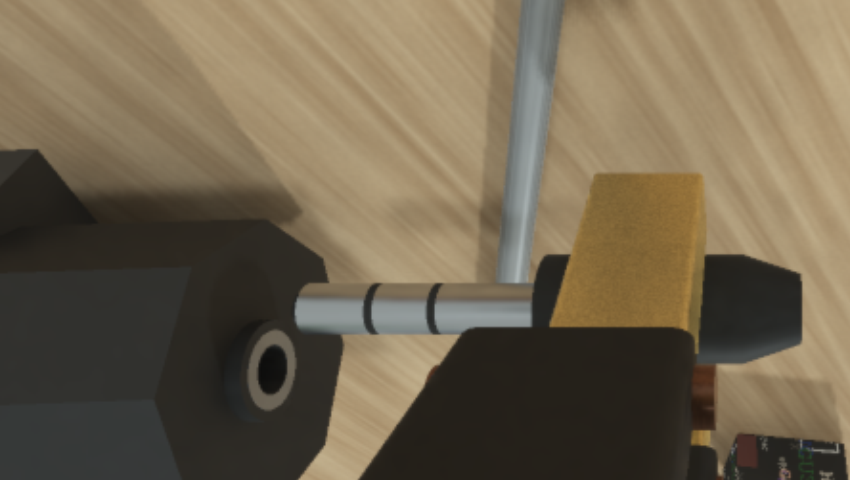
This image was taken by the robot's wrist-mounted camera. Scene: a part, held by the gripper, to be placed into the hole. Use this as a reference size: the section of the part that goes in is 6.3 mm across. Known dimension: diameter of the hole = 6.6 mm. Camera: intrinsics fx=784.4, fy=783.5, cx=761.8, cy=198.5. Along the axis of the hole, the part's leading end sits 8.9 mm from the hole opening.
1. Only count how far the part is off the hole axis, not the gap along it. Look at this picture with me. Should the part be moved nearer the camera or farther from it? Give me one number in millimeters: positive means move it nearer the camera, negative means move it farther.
-9.5 mm
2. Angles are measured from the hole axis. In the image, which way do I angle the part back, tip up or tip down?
Tip down
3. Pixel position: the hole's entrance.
(272, 369)
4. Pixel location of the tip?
(302, 308)
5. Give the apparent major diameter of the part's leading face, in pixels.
37
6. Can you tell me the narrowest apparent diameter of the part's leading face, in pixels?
21
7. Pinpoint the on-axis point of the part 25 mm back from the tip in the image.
(506, 308)
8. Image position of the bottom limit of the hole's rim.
(270, 395)
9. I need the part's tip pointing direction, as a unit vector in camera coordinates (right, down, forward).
[-1.00, 0.00, 0.00]
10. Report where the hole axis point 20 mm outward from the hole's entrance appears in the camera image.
(424, 364)
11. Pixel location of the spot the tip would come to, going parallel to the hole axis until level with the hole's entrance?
(229, 311)
